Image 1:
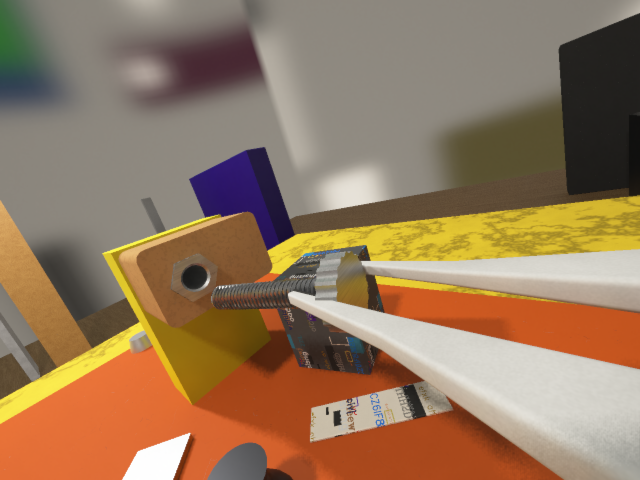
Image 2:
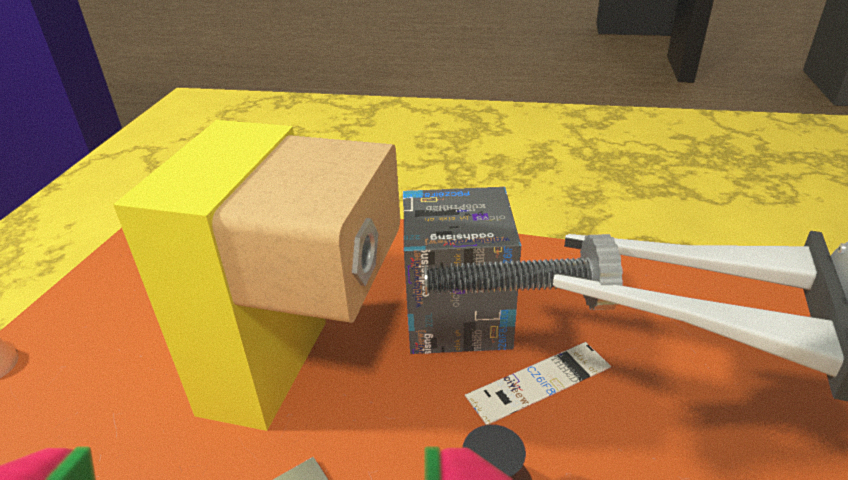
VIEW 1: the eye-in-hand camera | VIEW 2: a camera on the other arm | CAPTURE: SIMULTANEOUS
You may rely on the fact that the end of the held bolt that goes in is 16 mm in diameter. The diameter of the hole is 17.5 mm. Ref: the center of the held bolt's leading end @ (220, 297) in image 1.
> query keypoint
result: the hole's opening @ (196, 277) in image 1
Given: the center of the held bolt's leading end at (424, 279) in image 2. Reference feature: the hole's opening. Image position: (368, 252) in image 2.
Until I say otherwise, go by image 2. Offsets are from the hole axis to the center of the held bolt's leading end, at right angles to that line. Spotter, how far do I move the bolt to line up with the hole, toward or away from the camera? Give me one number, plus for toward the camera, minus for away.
+8 mm

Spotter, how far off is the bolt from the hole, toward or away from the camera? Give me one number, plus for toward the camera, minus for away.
-8 mm

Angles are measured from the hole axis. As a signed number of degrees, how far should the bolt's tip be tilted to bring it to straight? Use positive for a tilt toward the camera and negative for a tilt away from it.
-12°

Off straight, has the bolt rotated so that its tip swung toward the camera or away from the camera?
Toward the camera
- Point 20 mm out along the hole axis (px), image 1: (207, 279)
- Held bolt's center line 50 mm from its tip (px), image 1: (280, 294)
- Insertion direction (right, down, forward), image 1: [-0.72, 0.04, 0.70]
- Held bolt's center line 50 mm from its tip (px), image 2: (522, 275)
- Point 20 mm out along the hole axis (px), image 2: (406, 257)
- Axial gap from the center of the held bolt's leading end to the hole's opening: 29 mm
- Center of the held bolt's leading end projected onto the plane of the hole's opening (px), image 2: (370, 272)
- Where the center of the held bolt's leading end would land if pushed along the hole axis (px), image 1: (202, 292)

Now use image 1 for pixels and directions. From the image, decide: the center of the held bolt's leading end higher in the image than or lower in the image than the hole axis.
Lower

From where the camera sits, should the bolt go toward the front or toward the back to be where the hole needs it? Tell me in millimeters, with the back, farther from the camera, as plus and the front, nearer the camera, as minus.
-8 mm

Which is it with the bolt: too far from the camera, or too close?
Too far from the camera, 8 mm.
